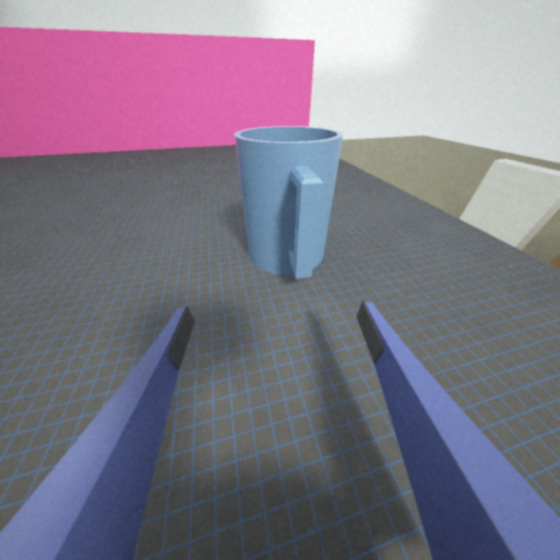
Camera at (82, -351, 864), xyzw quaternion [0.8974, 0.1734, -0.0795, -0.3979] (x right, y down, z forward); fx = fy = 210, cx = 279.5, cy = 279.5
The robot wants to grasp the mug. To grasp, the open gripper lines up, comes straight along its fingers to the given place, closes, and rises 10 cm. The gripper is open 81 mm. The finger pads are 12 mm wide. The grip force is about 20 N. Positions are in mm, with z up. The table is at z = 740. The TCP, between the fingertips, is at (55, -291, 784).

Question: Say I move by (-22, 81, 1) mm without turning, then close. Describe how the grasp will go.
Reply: It's held firmly, and lifts cleanly.

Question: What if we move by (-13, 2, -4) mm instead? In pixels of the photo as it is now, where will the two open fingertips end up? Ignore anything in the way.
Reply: (175, 309) and (330, 304)

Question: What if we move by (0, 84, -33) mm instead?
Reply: (267, 266) and (360, 264)

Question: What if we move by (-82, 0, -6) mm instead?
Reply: (85, 280) and (219, 277)

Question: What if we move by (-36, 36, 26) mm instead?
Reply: (168, 220) and (311, 217)

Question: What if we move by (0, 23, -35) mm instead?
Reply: (229, 321) and (350, 317)

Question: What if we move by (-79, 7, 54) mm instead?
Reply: (21, 171) and (207, 169)

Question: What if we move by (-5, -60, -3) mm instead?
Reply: (50, 462) and (318, 449)
